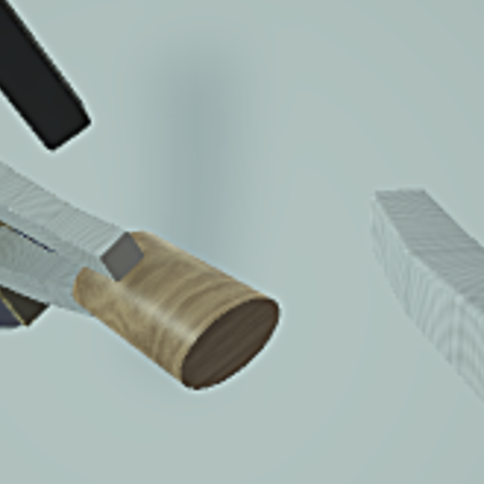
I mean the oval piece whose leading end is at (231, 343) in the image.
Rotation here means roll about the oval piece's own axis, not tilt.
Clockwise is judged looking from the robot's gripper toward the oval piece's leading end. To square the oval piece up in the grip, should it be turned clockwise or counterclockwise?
Clockwise
